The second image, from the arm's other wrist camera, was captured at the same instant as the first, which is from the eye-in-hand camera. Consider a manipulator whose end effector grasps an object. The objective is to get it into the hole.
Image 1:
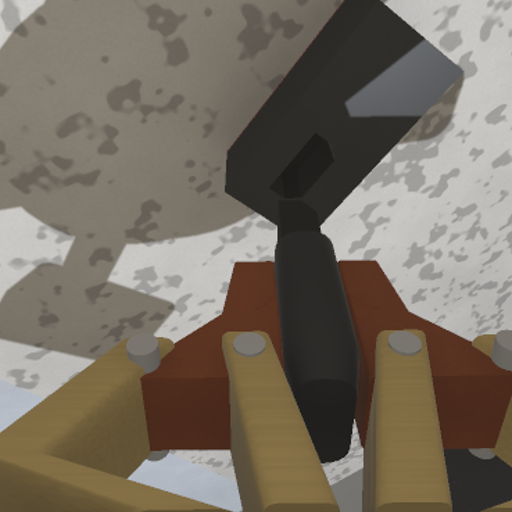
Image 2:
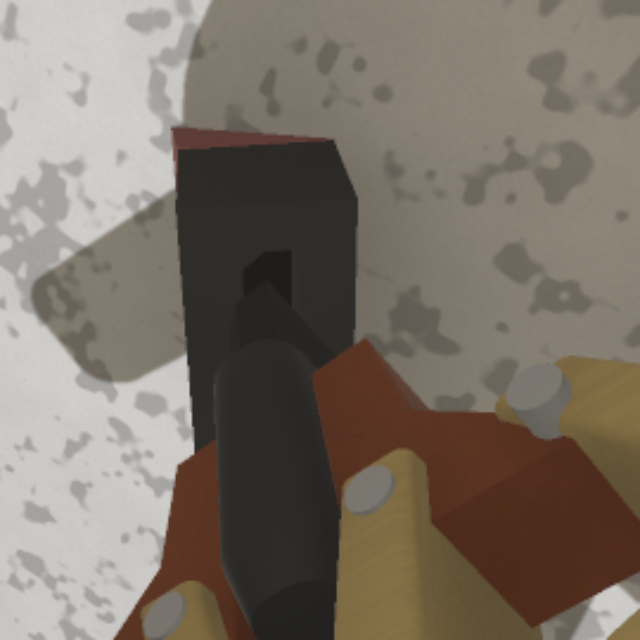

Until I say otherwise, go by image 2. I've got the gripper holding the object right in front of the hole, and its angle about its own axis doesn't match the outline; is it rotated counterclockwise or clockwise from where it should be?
It's rotated 36.8° counterclockwise from where it should be.
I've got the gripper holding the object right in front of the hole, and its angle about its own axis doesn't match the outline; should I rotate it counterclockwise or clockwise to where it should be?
Rotate it 36.8° clockwise.
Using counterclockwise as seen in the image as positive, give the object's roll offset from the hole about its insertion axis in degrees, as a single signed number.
36.8
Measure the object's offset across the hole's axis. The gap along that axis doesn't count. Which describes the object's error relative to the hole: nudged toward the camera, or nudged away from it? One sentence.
It's nudged toward the camera.
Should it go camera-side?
No.
